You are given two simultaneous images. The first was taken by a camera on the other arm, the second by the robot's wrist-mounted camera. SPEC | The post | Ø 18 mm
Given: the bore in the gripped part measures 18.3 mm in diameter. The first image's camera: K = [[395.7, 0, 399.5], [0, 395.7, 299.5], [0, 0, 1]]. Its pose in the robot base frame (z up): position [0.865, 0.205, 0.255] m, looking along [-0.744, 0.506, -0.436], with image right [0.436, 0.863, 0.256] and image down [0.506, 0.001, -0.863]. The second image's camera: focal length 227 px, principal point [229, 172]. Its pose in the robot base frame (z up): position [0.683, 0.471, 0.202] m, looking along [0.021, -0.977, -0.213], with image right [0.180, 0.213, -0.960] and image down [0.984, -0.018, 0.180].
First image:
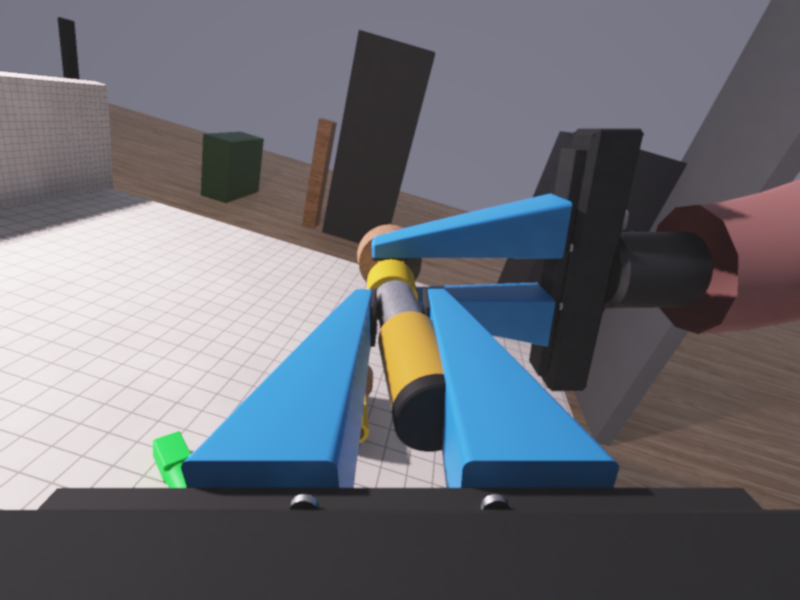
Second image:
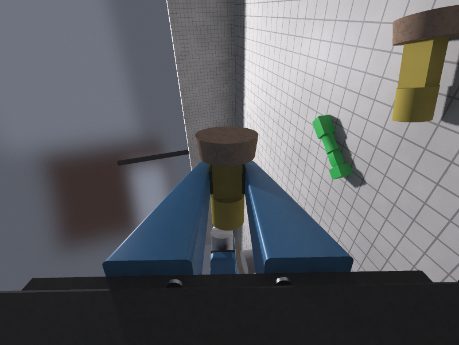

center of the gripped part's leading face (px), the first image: [391, 300]
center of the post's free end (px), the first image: [394, 299]
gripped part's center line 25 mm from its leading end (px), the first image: [391, 281]
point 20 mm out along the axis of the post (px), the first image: [388, 283]
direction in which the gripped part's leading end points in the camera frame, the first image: [0.04, 0.40, -0.92]
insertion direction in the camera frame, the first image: [0.15, 0.40, -0.90]
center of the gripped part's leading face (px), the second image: [227, 220]
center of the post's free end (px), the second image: [221, 231]
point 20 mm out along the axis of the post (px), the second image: [221, 209]
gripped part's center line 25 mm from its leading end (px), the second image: [227, 192]
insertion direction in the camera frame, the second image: [0.02, 0.95, 0.32]
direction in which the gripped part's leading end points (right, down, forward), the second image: [0.01, 0.90, 0.43]
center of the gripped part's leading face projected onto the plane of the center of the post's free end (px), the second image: [228, 231]
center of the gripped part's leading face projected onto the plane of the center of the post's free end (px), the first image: [395, 309]

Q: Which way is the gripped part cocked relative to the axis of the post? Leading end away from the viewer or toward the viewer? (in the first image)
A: toward

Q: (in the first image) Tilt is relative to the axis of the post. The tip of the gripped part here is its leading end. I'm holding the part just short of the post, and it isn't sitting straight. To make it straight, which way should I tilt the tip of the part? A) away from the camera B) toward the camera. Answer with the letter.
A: A

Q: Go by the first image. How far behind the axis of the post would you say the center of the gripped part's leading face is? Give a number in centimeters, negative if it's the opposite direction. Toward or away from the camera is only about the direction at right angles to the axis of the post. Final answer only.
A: 0.50

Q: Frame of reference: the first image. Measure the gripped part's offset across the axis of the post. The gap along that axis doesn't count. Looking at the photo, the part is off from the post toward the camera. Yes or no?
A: No

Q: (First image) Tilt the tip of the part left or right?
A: Right

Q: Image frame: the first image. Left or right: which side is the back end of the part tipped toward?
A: Right

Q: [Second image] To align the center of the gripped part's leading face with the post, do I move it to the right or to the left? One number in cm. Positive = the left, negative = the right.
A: 0.51
